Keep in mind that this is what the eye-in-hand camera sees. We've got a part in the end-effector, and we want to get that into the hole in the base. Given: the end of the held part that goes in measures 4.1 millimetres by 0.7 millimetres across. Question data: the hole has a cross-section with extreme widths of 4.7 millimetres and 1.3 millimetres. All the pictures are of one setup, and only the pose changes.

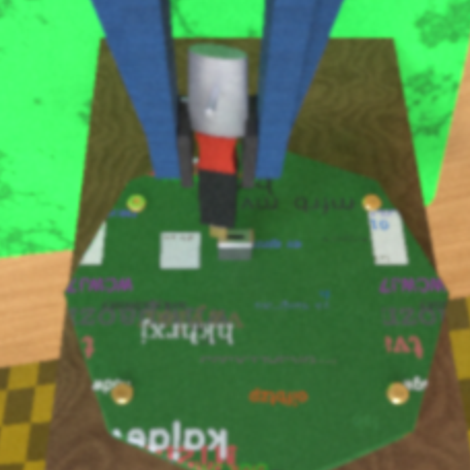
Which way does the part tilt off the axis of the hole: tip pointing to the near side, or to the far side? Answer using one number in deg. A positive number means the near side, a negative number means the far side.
0
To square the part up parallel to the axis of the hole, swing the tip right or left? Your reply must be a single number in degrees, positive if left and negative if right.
0
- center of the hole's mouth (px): [235, 236]

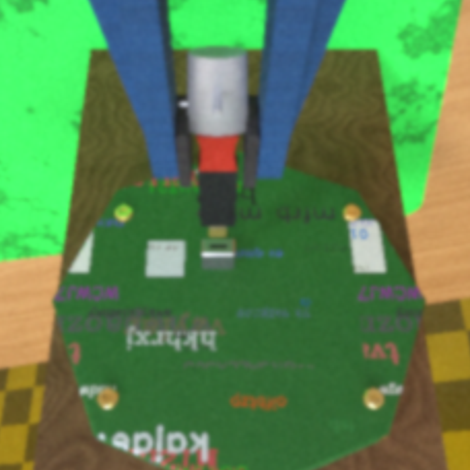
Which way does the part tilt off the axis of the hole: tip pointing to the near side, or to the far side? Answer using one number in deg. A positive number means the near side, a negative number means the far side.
0
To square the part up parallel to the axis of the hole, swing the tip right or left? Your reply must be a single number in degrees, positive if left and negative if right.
0
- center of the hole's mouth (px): [218, 246]

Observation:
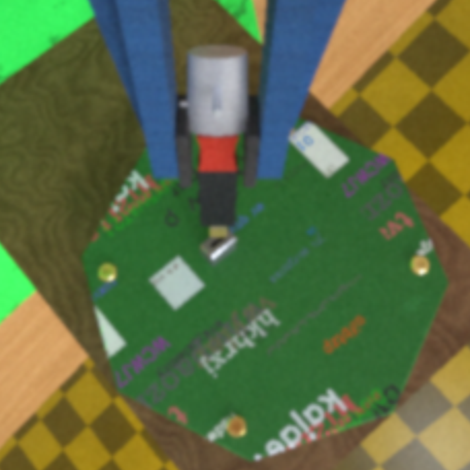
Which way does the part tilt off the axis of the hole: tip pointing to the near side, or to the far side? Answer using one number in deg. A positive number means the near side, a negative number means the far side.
11
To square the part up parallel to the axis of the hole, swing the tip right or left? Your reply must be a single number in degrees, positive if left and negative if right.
-2
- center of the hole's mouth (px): [217, 241]

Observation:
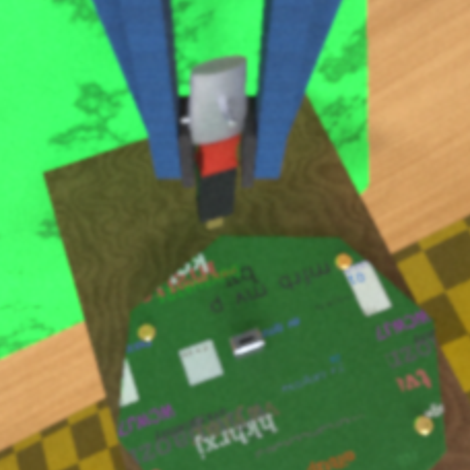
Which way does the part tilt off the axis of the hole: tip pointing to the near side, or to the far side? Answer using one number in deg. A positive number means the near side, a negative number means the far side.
-2
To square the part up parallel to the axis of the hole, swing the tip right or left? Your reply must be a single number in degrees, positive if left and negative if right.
-4
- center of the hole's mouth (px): [246, 340]

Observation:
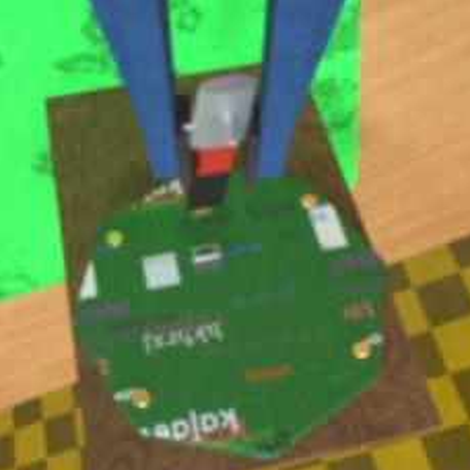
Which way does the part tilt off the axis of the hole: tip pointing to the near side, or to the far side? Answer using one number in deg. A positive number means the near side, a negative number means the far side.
-14
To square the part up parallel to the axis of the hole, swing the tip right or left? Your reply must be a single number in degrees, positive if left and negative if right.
-5
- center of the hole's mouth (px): [205, 250]

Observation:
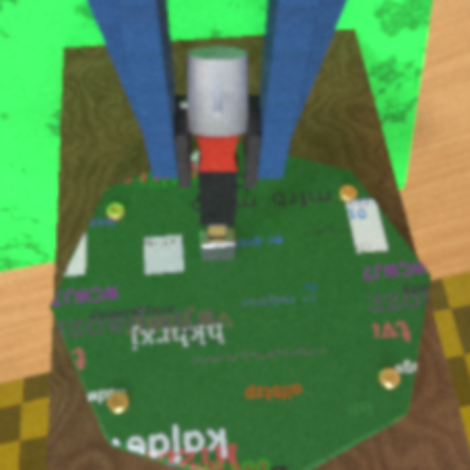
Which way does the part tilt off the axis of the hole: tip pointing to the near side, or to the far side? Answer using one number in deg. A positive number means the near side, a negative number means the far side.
-1
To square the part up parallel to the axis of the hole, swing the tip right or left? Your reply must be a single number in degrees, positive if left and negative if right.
0
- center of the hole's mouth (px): [217, 236]

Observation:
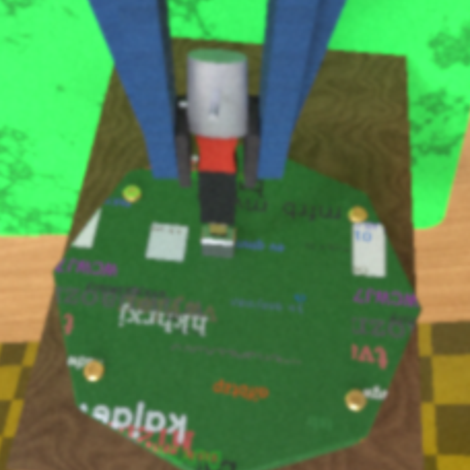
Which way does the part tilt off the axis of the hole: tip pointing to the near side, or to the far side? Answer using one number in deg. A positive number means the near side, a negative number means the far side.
-2
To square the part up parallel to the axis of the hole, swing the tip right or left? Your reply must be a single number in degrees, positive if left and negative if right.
0
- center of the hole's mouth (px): [218, 234]

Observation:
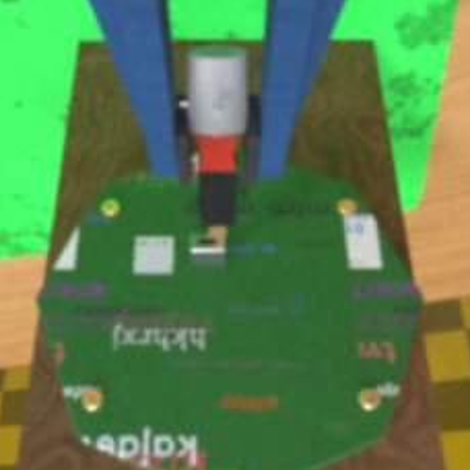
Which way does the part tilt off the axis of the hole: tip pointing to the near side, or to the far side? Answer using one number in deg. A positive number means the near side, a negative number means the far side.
0
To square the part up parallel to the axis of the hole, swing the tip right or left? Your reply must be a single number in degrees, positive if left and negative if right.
0
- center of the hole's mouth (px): [207, 241]
